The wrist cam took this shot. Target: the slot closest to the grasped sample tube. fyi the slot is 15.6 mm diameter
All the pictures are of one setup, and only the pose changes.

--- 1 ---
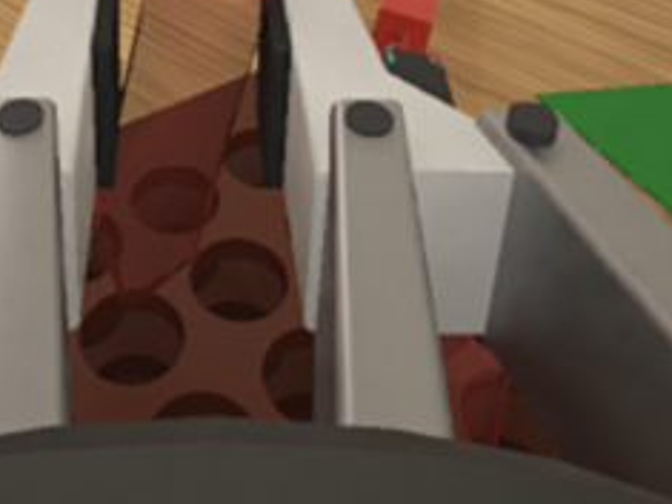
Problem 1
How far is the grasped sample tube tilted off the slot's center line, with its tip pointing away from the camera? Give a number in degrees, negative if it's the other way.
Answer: 3
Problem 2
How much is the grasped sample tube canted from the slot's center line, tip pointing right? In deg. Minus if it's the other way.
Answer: -10
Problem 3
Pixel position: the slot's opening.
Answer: (132, 335)

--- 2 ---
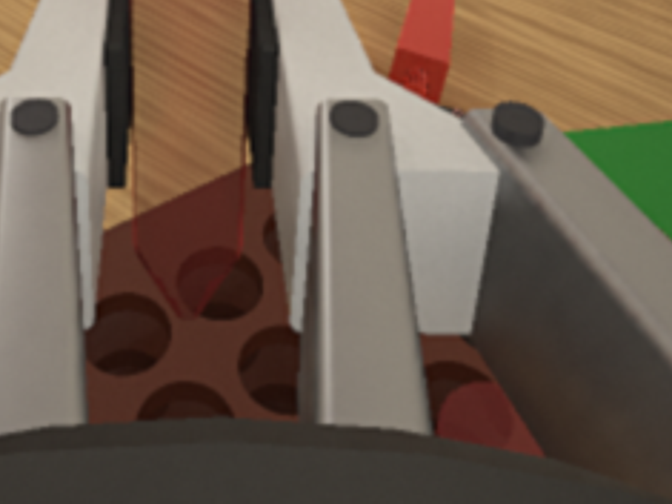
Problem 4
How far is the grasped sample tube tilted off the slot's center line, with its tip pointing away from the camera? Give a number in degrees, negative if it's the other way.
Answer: 0
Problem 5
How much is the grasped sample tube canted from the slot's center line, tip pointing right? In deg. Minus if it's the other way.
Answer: 0
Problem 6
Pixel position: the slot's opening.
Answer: (185, 429)

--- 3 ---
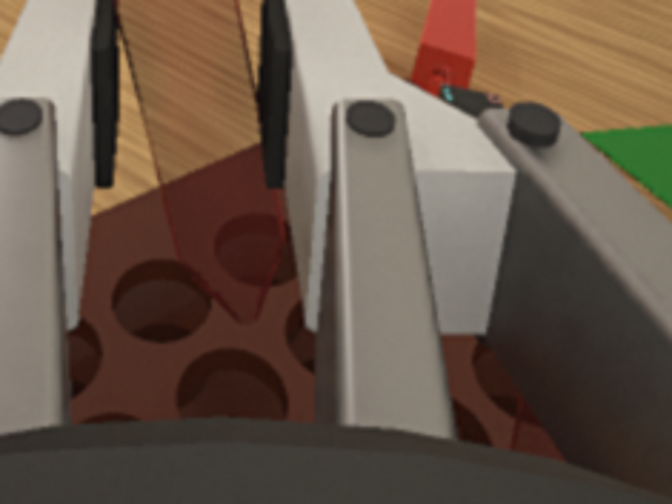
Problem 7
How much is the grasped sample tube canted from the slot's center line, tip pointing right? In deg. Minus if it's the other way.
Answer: 11
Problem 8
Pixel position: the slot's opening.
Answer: (232, 397)
